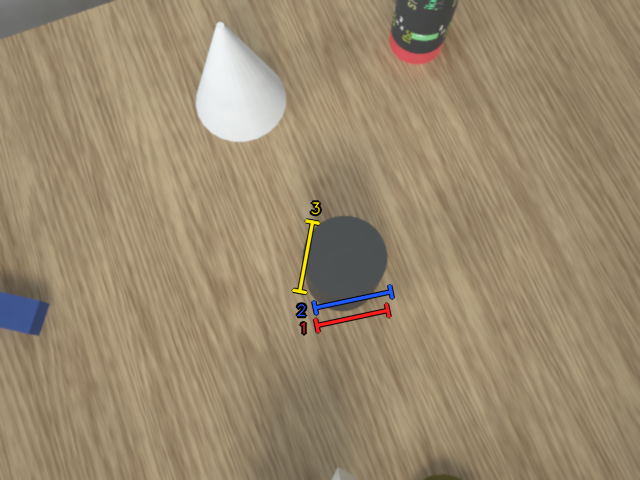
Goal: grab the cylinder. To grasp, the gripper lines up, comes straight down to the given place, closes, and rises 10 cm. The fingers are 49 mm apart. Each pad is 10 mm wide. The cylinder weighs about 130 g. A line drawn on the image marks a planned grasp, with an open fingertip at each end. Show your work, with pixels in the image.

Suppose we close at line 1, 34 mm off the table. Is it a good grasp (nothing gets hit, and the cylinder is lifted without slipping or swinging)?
Open fingertips: (316, 325) and (387, 310)
Way in: clear.
Between the pads: nothing. They close 4 mm to the side of it.
Answer: No
